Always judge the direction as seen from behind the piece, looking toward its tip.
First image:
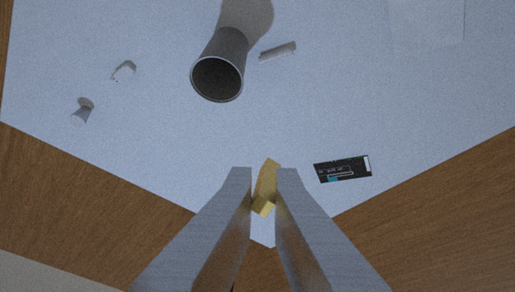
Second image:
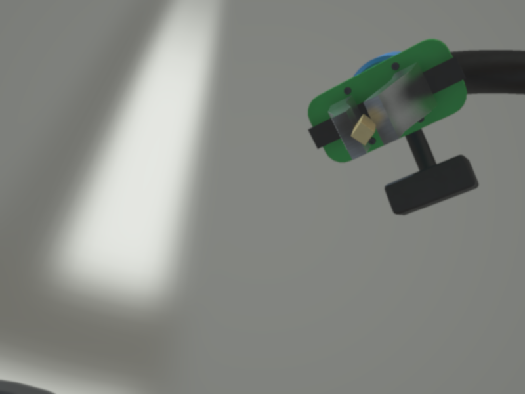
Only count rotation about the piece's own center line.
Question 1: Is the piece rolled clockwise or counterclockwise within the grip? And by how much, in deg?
Clockwise, 29.2°
